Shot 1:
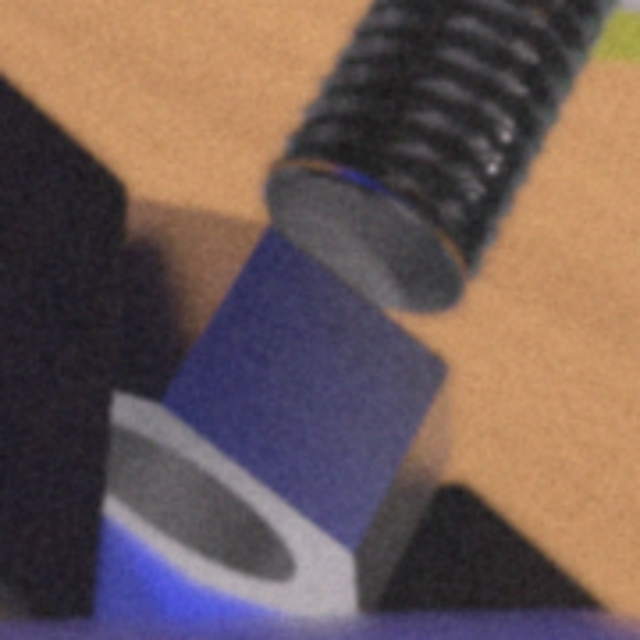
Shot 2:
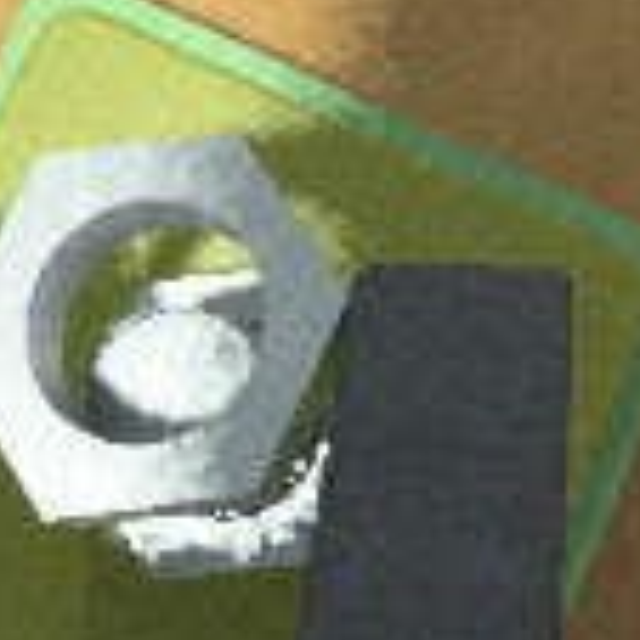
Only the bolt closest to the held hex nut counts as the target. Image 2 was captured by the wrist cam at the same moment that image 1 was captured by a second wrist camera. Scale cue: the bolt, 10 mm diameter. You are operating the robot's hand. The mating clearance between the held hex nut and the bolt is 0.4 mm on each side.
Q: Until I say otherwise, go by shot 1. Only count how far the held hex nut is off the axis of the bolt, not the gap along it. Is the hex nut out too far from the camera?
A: Yes
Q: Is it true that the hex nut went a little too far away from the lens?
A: Yes
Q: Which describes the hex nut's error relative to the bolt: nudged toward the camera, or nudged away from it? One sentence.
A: It's nudged away from the camera.
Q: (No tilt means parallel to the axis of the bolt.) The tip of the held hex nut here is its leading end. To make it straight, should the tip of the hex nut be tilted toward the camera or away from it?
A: The tip should be tilted 2.8° away from the camera.
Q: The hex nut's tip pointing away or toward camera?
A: toward
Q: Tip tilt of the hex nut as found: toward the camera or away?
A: As found, the tip is tilted 2.8° toward the camera.
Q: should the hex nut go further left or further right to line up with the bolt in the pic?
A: further right
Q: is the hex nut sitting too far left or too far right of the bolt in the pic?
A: too far left
